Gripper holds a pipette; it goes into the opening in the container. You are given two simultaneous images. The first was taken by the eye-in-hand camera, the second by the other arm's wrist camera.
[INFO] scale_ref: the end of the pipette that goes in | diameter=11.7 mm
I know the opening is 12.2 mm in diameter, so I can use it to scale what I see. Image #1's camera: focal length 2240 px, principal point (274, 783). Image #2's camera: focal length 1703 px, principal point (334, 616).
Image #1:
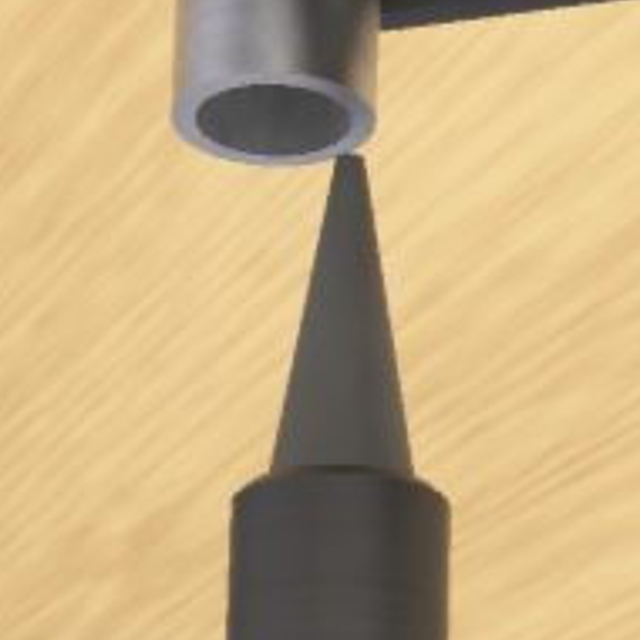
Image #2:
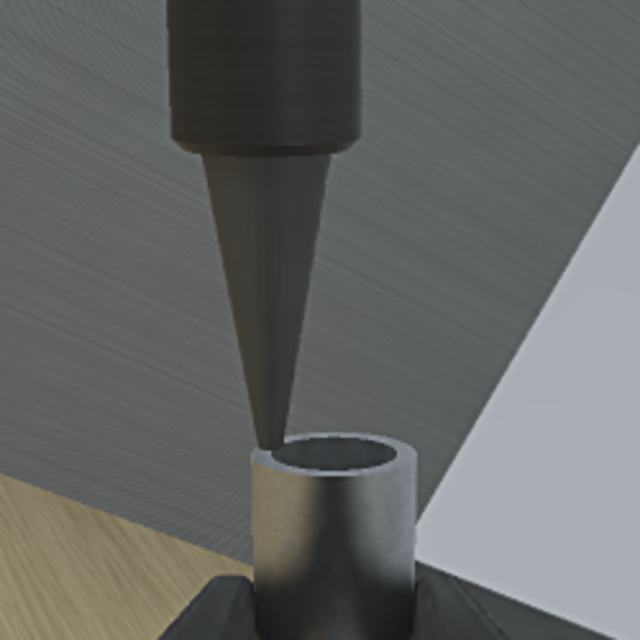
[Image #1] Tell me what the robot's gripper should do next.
Shift the pipette 6 mm left and 3 mm toward the camera. Then push it straight in.
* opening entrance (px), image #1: (273, 121)
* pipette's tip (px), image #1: (350, 159)
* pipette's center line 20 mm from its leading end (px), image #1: (343, 403)
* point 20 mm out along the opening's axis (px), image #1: (265, 368)
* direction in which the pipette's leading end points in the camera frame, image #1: [0.03, -0.99, 0.17]
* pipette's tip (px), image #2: (270, 447)
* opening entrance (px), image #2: (334, 453)
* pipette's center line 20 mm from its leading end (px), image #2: (267, 231)
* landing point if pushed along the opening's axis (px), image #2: (270, 462)
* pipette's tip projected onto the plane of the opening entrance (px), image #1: (350, 141)
